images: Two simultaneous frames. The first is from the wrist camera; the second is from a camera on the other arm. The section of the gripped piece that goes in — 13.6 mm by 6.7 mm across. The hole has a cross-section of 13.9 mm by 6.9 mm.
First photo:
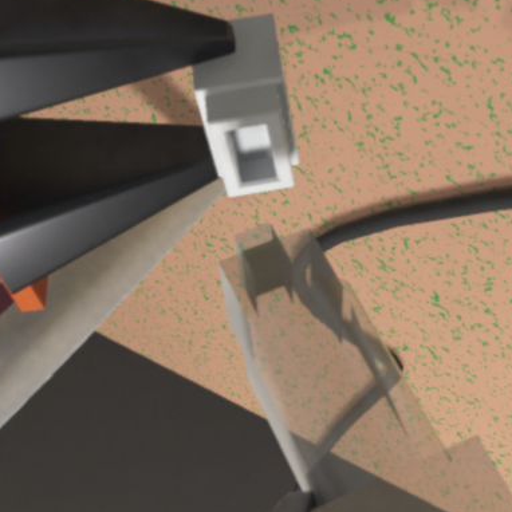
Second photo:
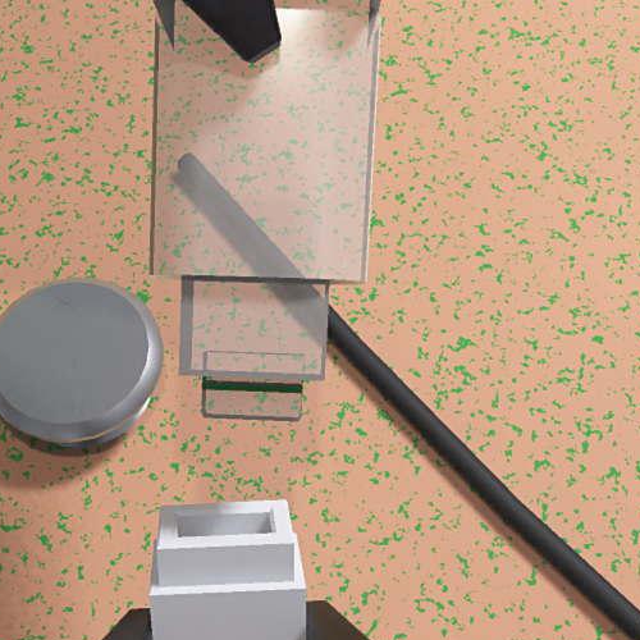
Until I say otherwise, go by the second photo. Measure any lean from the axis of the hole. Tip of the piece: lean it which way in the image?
Right

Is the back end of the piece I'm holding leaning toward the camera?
No.

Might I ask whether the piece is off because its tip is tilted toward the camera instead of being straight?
Yes

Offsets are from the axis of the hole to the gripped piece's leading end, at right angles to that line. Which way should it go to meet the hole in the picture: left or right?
Left

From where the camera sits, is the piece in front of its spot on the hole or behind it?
in front

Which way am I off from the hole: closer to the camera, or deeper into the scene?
Closer to the camera.
